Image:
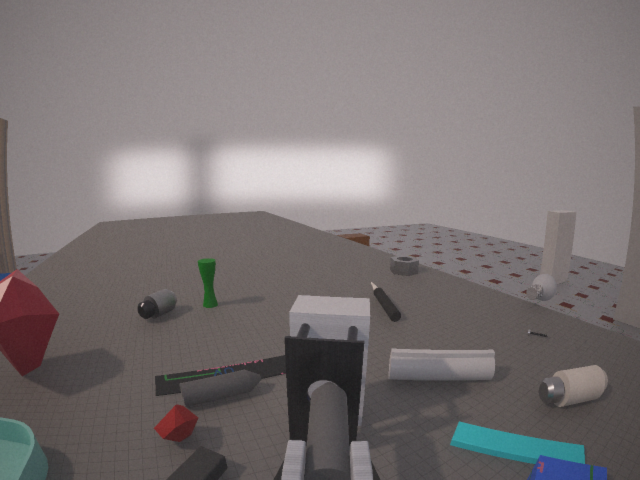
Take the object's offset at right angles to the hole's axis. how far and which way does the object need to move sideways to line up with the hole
1 mm left
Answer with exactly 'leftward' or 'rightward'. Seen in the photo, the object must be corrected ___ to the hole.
leftward
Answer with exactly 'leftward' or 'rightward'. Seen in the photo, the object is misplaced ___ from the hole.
rightward
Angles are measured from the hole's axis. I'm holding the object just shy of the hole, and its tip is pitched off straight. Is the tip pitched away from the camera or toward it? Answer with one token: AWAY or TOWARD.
TOWARD
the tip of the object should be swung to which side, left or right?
right
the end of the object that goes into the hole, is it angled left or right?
left
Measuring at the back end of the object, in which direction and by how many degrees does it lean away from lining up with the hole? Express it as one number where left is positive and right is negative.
-6°
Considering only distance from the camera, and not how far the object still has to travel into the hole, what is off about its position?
It is too close to the camera
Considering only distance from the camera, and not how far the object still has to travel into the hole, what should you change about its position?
Move it farther from the camera
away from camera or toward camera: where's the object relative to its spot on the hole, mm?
toward camera, 7 mm
